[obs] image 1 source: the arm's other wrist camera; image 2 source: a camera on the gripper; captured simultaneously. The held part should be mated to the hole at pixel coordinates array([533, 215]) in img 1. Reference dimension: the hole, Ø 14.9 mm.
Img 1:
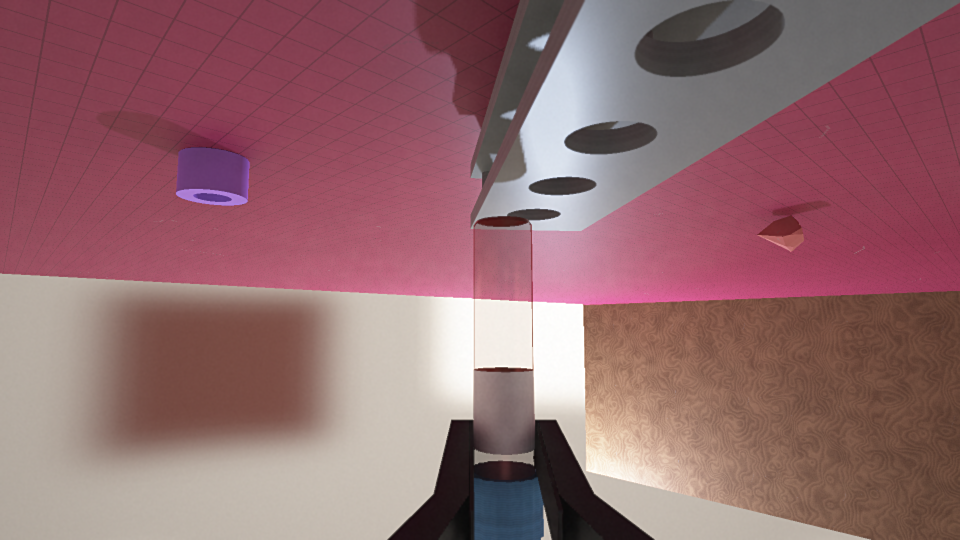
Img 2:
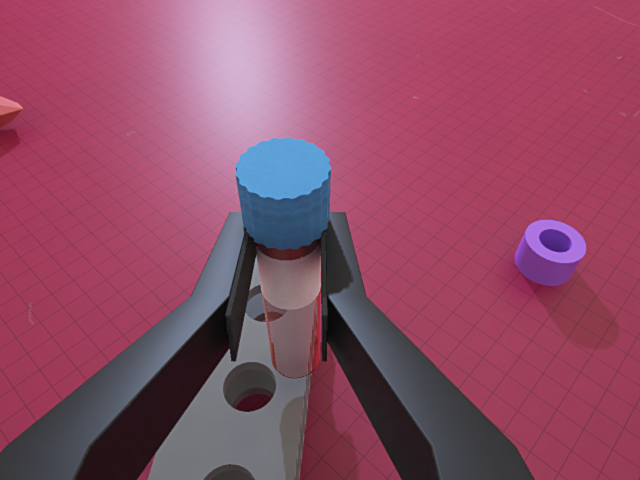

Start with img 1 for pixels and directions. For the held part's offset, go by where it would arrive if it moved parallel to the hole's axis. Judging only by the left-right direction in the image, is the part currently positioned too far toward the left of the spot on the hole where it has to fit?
Yes
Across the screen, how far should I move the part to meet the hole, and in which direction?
7.8 mm to the right
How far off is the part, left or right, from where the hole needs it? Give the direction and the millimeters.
7.8 mm left
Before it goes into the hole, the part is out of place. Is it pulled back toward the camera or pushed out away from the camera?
Pulled back
